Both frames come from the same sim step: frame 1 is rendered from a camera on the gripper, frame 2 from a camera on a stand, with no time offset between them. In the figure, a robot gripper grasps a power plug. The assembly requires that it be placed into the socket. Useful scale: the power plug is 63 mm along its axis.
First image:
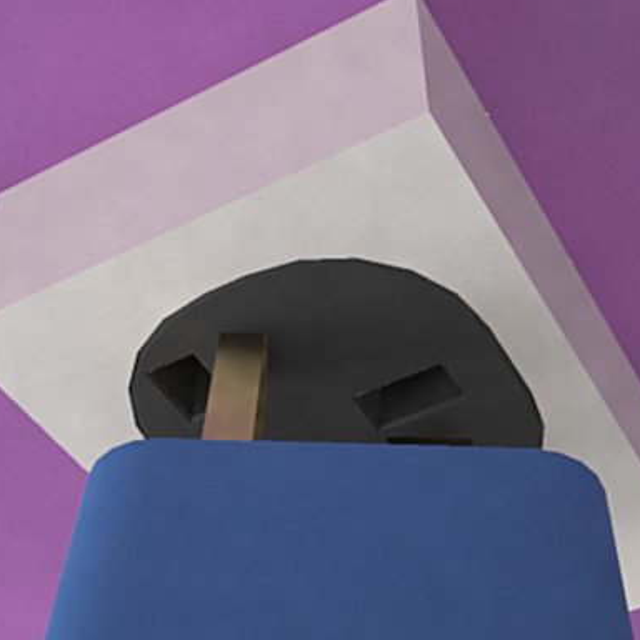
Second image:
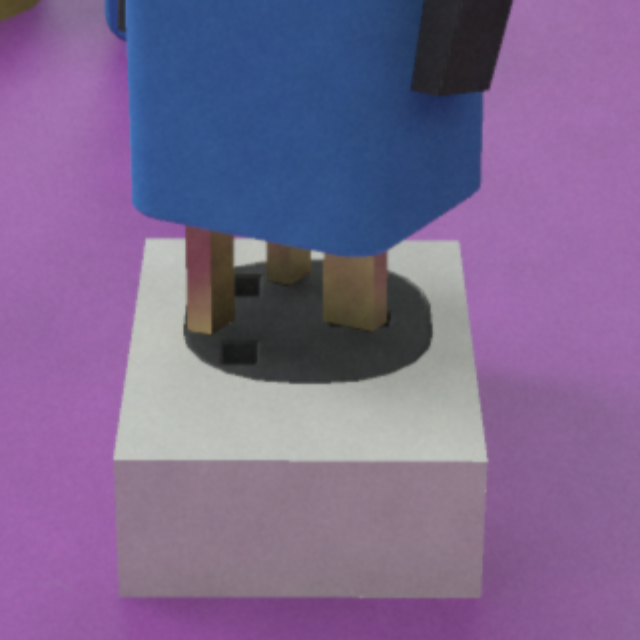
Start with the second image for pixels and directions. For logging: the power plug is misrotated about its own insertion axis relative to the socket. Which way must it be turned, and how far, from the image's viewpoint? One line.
counterclockwise 29 degrees
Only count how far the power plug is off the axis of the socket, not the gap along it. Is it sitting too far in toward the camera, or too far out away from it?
Too far in toward the camera
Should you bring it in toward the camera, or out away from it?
Out away from it
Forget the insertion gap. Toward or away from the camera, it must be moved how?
Away from the camera
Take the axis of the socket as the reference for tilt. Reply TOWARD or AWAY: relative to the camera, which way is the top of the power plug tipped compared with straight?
AWAY
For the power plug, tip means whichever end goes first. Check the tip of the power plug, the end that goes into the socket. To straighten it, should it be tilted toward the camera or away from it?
Away from it
